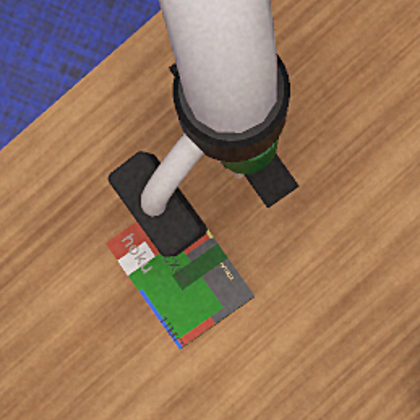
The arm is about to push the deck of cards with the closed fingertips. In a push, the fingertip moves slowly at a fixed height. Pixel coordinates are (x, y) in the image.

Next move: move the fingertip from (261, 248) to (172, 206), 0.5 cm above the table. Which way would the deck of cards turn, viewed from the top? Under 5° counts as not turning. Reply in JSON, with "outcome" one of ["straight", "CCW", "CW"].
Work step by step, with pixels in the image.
In the image, it goes mostly left.
The center of mass is at (180, 270).
The push's line passes above the center of mass.
Pushing left, above the center of mass, turns it counterclockwise.
Answer: {"outcome": "CCW"}
